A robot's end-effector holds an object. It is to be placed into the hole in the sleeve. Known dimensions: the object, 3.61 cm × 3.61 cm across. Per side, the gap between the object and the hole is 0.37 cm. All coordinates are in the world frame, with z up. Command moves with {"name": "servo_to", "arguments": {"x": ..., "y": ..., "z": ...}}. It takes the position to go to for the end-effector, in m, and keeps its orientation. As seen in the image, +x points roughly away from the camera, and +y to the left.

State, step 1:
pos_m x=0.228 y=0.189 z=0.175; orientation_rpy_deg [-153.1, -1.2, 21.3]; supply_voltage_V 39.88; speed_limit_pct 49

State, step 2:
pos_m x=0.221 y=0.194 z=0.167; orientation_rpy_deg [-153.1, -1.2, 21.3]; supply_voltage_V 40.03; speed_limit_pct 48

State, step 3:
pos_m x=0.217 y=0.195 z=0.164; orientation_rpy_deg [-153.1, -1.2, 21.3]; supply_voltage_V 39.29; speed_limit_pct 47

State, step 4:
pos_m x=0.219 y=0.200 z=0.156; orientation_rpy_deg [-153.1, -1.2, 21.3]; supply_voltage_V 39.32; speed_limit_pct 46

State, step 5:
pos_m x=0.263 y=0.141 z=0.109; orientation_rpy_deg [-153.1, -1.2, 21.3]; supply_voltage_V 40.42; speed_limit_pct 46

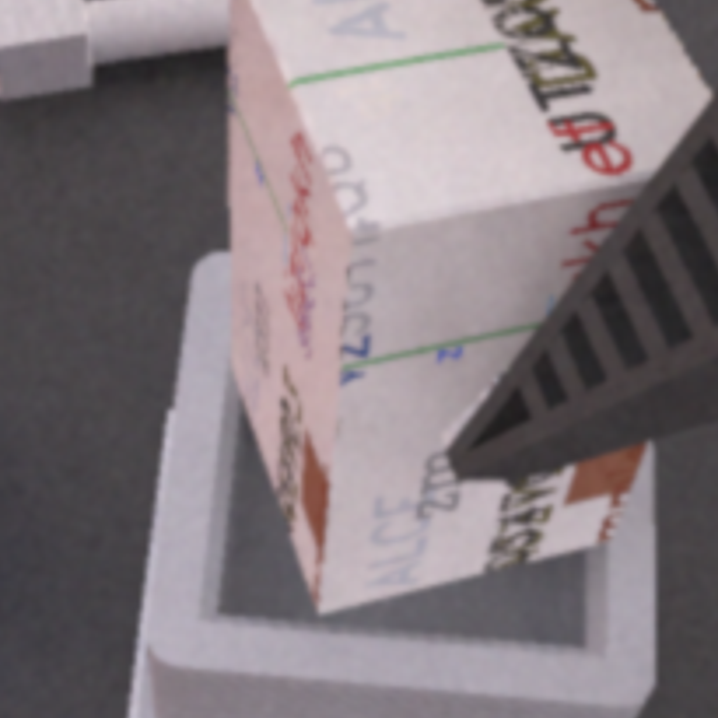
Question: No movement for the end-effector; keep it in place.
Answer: {"name": "servo_to", "arguments": {"x": 0.263, "y": 0.141, "z": 0.109}}
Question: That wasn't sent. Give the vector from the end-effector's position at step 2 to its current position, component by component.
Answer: x=0.042 y=-0.053 z=-0.058
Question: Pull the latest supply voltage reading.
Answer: 40.42 V
